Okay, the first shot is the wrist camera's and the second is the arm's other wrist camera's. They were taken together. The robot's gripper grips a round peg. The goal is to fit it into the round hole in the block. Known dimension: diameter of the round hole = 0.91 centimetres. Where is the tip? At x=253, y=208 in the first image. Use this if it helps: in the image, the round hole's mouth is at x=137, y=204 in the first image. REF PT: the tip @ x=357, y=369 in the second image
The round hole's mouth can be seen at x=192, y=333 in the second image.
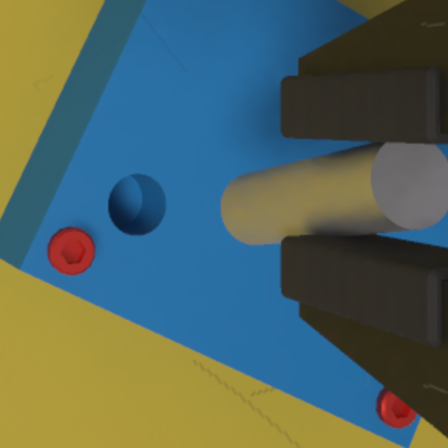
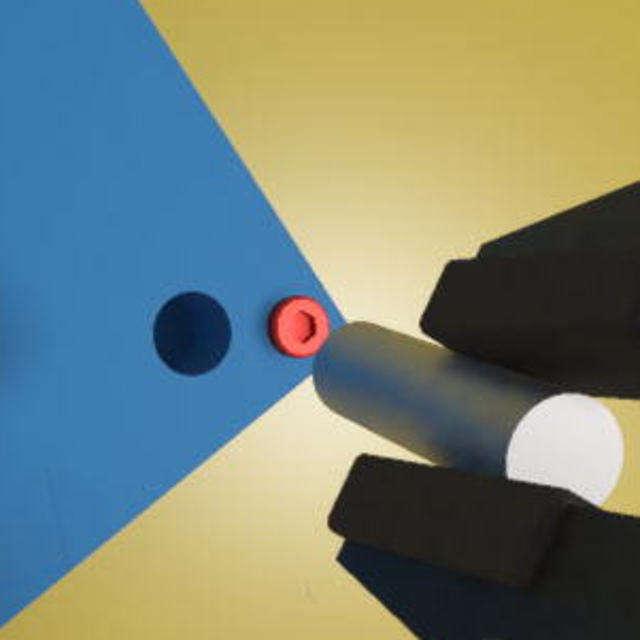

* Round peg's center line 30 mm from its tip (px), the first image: x=401, y=183
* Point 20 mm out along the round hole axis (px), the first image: x=188, y=217
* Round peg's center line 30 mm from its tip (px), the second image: x=551, y=452
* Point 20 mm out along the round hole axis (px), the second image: x=270, y=336
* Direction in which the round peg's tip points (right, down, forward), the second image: [-0.27, -0.12, 0.96]
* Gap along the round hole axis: 39.6 mm
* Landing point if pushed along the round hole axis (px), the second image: x=182, y=356
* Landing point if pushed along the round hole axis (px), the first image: x=136, y=186
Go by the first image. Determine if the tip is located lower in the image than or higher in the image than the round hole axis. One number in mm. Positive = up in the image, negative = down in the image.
+2.6
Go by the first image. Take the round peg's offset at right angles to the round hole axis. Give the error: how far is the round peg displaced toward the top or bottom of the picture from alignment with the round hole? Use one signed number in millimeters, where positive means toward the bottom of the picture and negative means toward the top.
-2.6 mm
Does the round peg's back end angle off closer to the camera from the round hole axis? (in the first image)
Yes
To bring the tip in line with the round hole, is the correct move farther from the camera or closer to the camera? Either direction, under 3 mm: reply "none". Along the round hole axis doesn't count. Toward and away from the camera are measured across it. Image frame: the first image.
none
